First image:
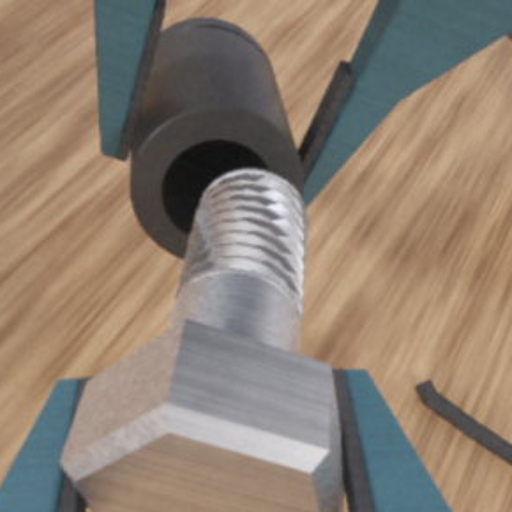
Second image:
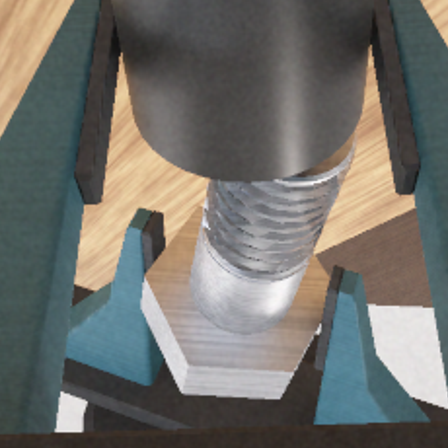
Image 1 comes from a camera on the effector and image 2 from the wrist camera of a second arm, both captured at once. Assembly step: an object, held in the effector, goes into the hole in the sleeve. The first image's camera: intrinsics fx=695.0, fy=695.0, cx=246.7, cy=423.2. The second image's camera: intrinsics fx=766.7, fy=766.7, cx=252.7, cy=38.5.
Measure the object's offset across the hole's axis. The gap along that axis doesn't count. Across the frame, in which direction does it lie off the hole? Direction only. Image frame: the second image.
right

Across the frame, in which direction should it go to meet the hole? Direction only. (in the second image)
left

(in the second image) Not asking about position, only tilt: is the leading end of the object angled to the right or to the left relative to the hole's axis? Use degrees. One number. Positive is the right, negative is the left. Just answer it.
10

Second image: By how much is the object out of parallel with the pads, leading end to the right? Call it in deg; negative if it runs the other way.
8
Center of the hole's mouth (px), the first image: (217, 194)
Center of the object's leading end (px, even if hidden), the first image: (253, 217)
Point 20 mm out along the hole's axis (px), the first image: (226, 259)
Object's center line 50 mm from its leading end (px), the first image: (218, 433)
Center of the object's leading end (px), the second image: (291, 122)
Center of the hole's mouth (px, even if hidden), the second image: (247, 92)
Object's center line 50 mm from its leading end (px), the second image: (240, 288)
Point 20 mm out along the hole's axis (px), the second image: (251, 185)
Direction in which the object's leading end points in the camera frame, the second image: [0.15, -0.69, -0.70]
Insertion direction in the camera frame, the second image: [-0.02, -0.76, -0.65]
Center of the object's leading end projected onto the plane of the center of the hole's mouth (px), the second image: (291, 94)
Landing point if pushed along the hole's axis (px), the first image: (249, 200)

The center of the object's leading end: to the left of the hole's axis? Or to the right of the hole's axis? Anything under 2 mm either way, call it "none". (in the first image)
Right

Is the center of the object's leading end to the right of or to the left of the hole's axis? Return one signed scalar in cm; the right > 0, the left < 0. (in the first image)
0.56
